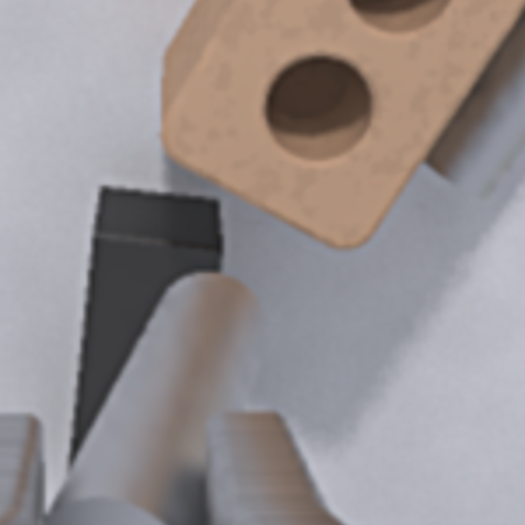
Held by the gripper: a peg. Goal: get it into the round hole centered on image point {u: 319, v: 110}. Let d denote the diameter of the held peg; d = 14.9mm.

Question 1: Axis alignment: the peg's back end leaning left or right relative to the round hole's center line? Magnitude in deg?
left, 11 deg
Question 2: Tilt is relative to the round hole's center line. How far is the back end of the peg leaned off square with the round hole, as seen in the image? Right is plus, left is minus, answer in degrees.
-11°
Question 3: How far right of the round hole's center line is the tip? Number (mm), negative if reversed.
-20.1
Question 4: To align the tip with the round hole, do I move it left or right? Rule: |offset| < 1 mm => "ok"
right
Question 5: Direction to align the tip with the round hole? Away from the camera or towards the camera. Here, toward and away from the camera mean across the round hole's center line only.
towards
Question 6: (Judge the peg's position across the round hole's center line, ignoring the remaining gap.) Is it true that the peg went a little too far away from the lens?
Yes
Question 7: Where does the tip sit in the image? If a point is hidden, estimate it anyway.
[212, 325]
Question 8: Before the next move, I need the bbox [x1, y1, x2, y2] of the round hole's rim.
[265, 57, 374, 162]
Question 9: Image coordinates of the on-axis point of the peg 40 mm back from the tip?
[150, 468]
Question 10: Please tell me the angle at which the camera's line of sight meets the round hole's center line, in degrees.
15 deg
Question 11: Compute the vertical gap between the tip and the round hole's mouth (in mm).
18.6 mm
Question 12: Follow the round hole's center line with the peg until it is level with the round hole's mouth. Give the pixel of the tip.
[208, 275]
